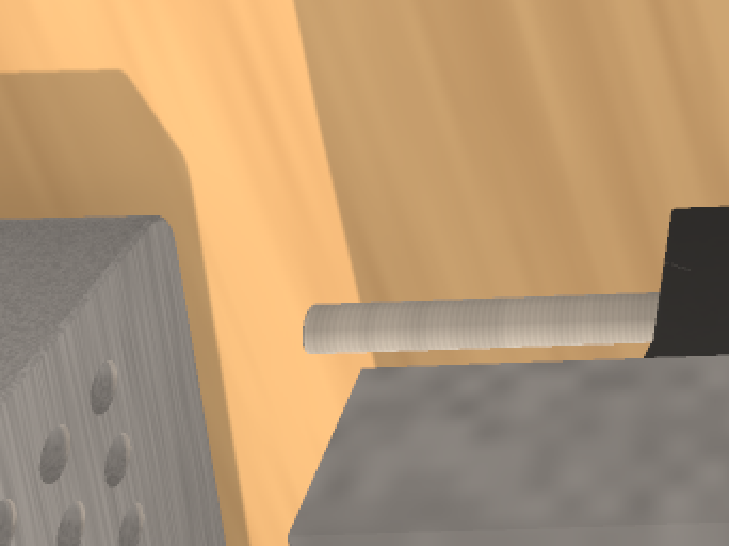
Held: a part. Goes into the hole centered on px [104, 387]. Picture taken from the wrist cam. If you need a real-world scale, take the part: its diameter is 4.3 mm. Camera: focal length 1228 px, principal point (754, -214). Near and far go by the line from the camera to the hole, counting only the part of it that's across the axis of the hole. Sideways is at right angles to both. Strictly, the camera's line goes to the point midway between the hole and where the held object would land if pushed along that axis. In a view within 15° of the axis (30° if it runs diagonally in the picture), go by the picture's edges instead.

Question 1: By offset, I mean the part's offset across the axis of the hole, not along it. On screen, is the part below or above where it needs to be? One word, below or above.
above
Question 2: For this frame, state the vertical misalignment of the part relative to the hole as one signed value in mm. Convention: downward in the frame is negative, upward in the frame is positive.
+4.5 mm
